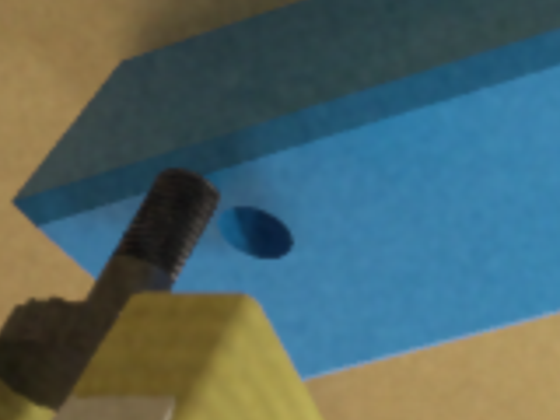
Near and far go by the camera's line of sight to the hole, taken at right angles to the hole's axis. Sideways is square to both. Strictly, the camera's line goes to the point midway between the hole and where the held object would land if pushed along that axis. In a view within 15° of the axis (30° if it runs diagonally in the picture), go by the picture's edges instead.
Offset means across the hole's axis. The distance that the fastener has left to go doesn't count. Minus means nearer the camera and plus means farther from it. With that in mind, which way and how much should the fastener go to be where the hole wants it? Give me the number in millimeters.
+2.3 mm
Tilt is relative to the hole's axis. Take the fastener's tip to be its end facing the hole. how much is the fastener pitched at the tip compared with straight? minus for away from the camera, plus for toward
+9°
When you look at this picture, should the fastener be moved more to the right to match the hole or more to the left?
right
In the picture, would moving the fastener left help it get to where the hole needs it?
No
